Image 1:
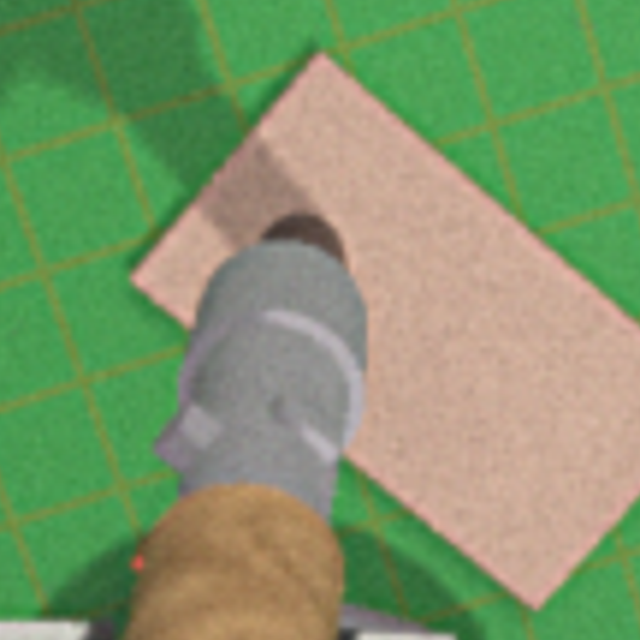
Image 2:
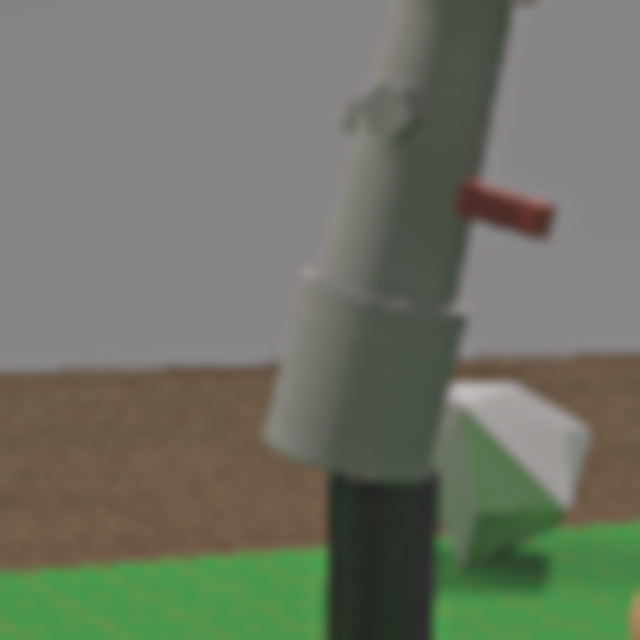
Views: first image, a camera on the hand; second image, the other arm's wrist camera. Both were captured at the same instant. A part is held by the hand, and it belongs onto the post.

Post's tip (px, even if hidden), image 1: (305, 359)
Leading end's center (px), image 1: (282, 320)
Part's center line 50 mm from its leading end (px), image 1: (246, 549)
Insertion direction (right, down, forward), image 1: [-0.05, -0.20, 0.98]
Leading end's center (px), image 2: (347, 457)
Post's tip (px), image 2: (385, 472)
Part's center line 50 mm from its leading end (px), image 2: (450, 22)
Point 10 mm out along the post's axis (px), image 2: (388, 386)
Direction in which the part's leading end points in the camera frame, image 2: [-0.25, 0.94, 0.22]
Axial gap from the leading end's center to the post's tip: 2.2 mm
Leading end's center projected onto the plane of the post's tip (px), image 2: (346, 476)
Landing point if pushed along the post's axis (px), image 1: (282, 316)
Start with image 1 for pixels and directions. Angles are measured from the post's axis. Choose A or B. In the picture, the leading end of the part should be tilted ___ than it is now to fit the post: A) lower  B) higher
A
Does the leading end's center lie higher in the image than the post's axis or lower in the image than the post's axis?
Higher
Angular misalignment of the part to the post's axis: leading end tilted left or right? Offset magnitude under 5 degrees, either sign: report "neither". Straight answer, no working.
neither
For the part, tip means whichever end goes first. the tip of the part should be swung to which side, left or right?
left
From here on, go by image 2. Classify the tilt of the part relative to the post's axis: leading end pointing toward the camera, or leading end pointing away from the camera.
Away
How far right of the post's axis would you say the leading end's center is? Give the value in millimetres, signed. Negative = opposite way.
-4.4
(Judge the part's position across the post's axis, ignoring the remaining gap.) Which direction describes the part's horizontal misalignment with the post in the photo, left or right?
Left
